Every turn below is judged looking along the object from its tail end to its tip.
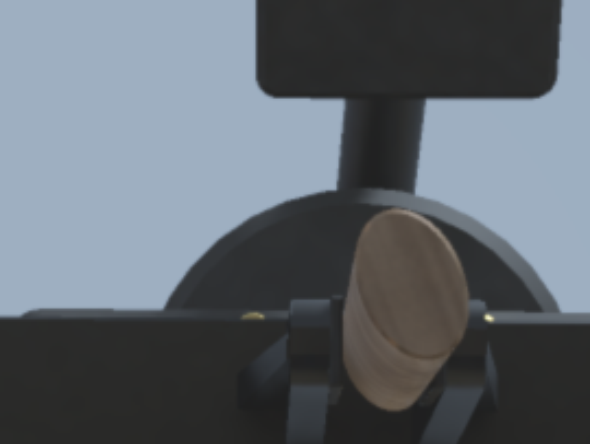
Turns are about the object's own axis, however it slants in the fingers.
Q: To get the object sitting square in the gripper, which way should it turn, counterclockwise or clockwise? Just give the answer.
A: Counterclockwise
